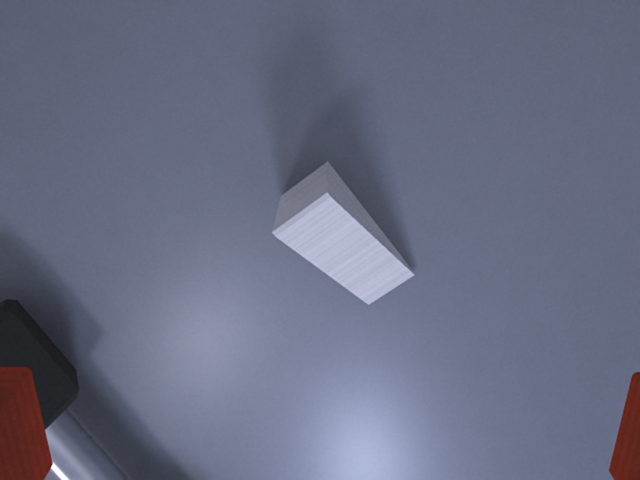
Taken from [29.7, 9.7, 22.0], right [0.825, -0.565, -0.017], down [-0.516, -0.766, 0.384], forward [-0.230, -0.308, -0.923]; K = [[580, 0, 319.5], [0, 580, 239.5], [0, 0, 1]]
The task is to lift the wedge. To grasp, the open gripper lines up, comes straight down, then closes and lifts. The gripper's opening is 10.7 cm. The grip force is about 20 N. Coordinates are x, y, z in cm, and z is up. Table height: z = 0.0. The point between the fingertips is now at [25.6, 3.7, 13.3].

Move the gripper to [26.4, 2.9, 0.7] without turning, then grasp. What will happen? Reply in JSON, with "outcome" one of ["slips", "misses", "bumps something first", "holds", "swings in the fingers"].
{"outcome": "holds"}

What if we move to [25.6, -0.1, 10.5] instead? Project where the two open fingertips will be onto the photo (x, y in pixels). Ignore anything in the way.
[202, 446] and [630, 450]
